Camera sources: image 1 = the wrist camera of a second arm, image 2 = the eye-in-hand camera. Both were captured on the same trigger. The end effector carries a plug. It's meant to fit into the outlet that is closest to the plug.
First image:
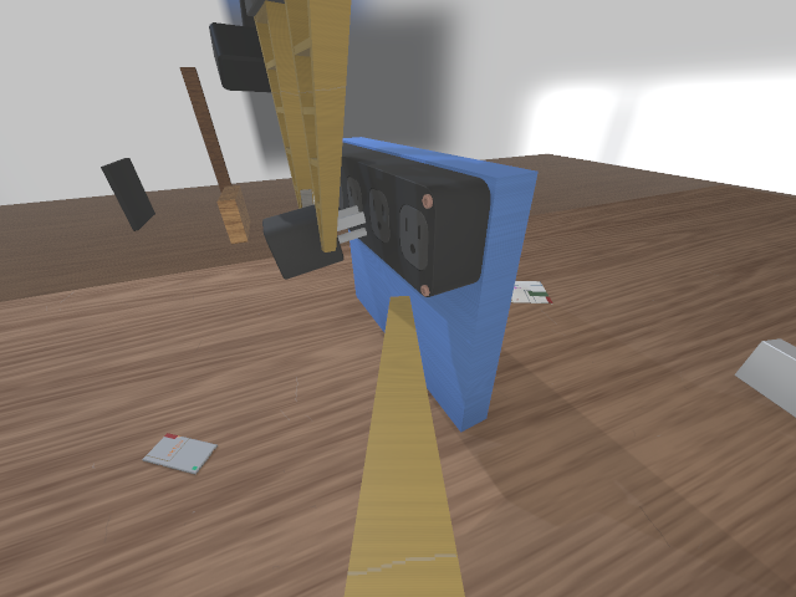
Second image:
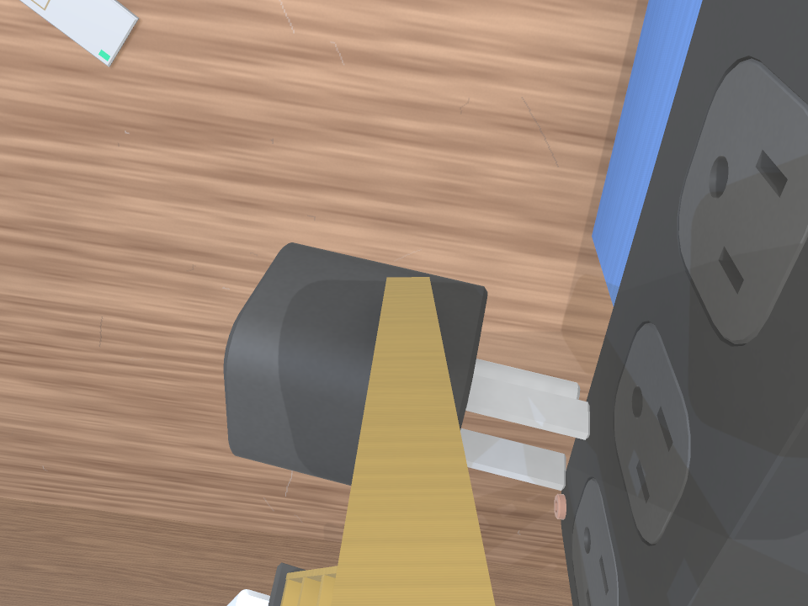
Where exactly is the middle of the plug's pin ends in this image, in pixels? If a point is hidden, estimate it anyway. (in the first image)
[363, 221]
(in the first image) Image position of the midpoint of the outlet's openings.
[378, 216]
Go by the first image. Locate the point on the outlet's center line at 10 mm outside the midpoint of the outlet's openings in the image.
[363, 219]
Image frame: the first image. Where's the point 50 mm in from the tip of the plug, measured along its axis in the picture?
[279, 248]
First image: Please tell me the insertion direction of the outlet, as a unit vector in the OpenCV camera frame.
[0.89, -0.27, 0.37]
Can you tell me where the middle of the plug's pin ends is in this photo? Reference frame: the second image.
[576, 423]
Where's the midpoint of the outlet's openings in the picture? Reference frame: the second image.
[645, 429]
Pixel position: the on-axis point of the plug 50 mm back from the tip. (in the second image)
[280, 350]
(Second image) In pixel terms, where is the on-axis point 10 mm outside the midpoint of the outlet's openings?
[581, 426]
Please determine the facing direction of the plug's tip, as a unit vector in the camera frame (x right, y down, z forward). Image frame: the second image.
[0.97, 0.23, -0.08]
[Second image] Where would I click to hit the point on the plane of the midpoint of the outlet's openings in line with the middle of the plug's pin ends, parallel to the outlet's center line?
[641, 427]
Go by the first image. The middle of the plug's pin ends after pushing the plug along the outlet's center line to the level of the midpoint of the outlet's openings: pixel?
[379, 218]
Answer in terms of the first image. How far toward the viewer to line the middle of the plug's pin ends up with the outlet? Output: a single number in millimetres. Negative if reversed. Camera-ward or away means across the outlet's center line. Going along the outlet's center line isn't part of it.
-0.5
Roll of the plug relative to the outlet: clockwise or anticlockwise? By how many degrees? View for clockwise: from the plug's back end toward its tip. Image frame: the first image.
0 deg
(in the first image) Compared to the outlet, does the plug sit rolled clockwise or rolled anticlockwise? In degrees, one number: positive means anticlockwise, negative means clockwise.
0
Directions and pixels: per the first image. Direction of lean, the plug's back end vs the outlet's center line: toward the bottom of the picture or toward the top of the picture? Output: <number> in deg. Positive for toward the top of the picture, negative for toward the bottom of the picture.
-6
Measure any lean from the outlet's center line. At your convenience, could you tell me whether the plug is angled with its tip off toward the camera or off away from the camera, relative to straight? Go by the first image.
Toward
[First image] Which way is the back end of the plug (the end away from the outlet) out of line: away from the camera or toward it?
Away from the camera
